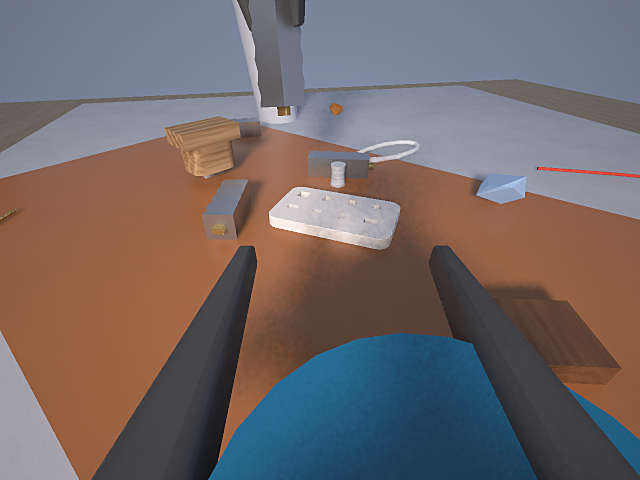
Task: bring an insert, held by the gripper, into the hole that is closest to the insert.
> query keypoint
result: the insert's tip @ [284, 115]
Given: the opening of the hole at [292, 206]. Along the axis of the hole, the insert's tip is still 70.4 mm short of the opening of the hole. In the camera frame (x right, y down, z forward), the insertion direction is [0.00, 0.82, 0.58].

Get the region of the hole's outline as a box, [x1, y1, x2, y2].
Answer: [286, 203, 299, 208]
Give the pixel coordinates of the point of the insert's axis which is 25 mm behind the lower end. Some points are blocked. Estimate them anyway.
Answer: [280, 72]
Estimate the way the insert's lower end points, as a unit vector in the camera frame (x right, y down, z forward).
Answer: [0.05, 0.91, 0.41]
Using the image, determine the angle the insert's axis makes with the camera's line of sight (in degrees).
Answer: 88.0
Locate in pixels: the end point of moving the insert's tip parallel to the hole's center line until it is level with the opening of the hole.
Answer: [290, 209]
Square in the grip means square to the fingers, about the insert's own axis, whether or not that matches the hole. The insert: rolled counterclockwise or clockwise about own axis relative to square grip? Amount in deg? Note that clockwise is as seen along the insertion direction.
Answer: Unclear from this view: probably between 43.0° clockwise and 8.0° clockwise. A closer look or another angle would help.
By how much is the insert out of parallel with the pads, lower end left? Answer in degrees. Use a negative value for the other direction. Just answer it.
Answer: -1.2
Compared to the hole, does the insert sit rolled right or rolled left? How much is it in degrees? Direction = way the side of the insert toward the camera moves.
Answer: Can't tell exactly from this view: somewhere between 44.0° left and 8.0° left. A closer look or another angle would help.
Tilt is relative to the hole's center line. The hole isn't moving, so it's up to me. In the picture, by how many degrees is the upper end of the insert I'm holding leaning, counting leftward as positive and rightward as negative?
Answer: 1.9°
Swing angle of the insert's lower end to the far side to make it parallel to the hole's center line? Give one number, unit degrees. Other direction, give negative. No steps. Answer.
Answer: 11.4
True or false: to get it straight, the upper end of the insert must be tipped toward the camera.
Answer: True
